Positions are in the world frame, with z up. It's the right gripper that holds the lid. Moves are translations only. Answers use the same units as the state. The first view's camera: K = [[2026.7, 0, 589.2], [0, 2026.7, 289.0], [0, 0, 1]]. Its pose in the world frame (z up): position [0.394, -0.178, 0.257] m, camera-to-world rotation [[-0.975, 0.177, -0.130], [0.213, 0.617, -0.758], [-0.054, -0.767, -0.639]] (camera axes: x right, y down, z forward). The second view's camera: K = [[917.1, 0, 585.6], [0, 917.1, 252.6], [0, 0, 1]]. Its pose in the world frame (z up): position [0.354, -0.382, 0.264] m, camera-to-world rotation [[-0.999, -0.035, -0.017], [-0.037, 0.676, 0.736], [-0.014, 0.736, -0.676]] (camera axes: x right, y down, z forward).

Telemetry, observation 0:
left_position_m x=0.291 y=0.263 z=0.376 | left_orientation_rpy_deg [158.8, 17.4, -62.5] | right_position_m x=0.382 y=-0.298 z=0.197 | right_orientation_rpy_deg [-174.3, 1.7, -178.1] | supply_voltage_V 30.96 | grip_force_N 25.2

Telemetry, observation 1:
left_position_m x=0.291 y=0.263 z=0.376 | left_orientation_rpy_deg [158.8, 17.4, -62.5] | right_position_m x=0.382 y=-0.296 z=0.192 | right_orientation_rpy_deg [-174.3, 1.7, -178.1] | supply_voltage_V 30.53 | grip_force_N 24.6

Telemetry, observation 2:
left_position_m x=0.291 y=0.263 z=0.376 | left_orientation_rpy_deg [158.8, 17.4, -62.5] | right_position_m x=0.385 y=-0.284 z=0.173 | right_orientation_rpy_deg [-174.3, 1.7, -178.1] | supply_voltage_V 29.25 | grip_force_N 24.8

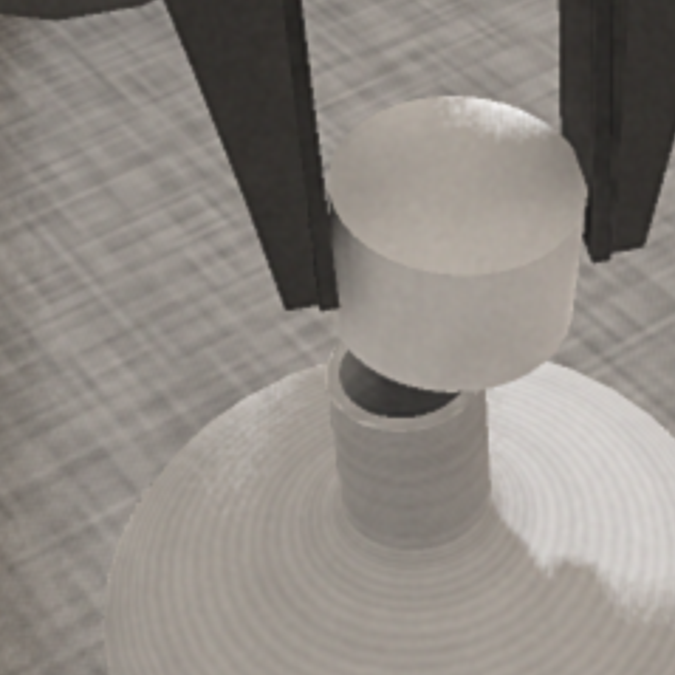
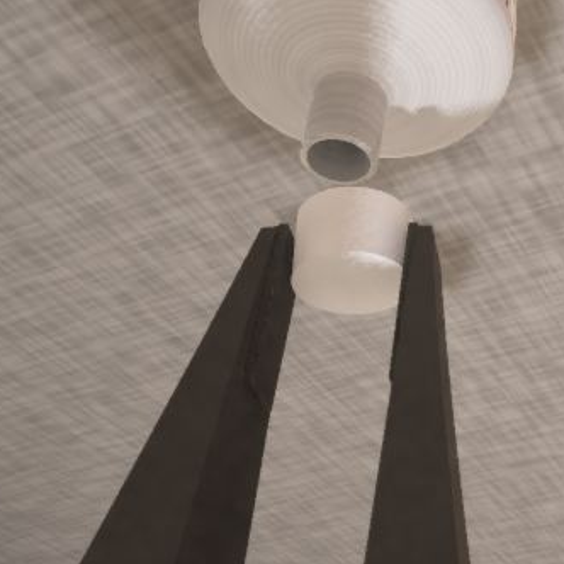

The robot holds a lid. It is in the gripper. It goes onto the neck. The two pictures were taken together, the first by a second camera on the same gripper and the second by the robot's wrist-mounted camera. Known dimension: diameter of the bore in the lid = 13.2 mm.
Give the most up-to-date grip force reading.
24.8 N
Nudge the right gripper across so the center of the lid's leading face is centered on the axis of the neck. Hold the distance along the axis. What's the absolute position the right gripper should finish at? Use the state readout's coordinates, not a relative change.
x=0.388 y=-0.287 z=0.173
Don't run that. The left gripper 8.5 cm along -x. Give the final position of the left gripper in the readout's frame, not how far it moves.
x=0.206 y=0.263 z=0.376
